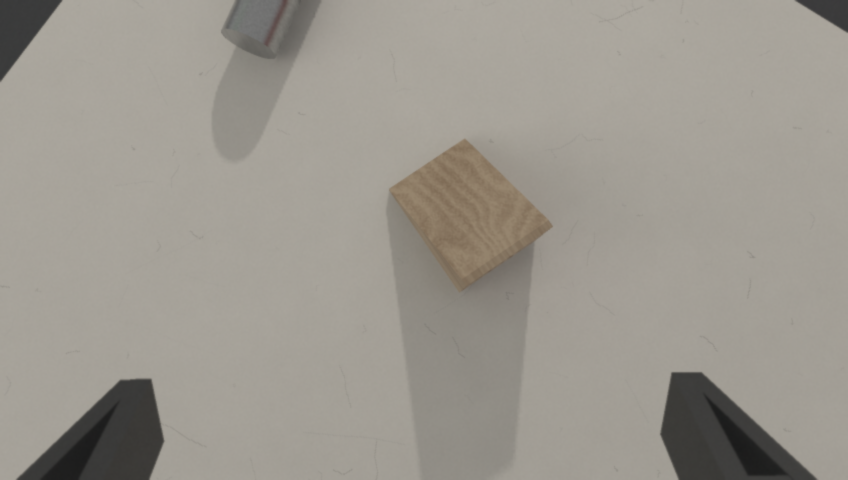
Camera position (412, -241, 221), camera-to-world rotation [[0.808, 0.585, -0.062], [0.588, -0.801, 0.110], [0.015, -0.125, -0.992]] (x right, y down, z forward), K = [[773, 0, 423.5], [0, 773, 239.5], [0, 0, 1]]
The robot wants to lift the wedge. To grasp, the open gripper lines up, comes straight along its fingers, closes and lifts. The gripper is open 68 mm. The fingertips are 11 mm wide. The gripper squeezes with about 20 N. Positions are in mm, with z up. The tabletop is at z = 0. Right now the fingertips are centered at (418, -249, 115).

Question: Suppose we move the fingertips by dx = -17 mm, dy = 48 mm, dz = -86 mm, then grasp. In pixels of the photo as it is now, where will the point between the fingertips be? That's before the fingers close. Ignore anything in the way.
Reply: (472, 179)

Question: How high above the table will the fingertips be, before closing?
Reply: 29 mm

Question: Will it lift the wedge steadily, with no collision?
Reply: No.

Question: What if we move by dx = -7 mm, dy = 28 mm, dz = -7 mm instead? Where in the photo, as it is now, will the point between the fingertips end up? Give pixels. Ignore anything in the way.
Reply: (485, 220)

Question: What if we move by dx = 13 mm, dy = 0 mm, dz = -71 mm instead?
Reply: (461, 414)

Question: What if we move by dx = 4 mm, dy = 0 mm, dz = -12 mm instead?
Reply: (437, 418)
